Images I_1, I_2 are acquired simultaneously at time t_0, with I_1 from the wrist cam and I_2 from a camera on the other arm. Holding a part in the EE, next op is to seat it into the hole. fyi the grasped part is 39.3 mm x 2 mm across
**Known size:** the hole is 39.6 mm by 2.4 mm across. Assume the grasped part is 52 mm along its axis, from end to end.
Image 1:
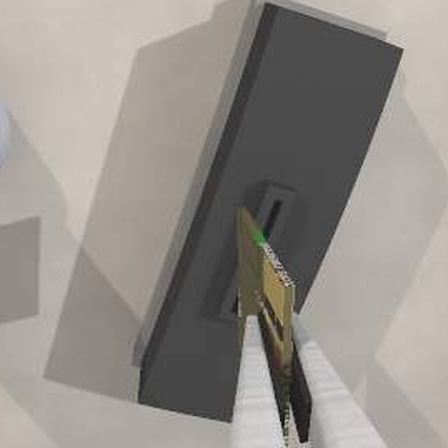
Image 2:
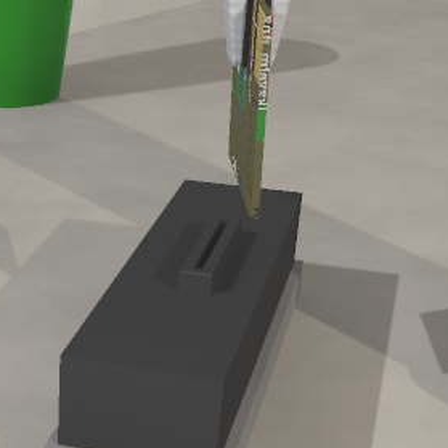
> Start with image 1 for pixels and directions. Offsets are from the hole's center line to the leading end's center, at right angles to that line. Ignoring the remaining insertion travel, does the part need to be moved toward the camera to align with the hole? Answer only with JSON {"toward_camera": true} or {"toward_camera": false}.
{"toward_camera": false}
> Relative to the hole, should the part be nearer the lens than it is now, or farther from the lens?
Farther
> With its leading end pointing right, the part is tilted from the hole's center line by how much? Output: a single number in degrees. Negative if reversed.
-4.8
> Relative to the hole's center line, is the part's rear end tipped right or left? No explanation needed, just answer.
Right
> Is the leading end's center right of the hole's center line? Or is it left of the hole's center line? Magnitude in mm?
Left, 5 mm
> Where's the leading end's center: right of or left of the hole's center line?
Left
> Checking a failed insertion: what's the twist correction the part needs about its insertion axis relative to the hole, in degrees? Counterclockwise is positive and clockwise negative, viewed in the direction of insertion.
-19.1°
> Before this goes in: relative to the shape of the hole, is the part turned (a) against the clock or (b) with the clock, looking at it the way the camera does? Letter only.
a
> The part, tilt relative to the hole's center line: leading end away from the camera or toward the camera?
Away
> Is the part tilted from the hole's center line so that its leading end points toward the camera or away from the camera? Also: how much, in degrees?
Away, 6.5°
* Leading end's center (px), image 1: x=241, y=277
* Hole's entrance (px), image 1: x=255, y=259
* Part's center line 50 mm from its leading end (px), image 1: x=283, y=374
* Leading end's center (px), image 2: x=242, y=185
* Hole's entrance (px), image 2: x=212, y=242
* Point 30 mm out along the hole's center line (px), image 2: x=221, y=137
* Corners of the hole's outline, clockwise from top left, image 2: x=221, y=219, x=229, y=220, x=202, y=269, x=193, y=267
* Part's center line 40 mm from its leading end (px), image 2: x=251, y=39
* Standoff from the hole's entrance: 18 mm
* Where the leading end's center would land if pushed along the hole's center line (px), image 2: x=236, y=249
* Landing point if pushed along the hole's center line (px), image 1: x=235, y=246
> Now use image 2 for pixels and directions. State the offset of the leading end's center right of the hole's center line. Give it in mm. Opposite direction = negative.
7
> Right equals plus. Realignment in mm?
-7 mm
